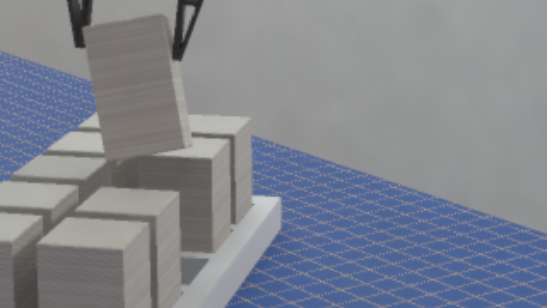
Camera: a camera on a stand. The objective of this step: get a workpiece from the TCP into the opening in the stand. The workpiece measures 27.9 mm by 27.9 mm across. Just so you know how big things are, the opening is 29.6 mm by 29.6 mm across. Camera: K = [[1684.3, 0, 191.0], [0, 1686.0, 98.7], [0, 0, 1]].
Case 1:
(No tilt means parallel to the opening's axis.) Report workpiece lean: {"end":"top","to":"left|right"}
{"end":"top","to":"left"}

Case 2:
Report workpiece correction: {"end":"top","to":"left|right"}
{"end":"top","to":"right"}

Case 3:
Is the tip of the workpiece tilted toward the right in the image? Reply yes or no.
yes

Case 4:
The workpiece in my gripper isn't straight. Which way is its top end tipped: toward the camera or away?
Away from the camera.

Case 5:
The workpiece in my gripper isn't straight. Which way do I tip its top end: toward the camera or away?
Toward the camera.

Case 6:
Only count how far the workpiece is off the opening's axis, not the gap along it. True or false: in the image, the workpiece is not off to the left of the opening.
False

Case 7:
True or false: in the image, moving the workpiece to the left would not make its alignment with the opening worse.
False

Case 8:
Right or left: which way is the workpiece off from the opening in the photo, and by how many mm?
Left, 2 mm
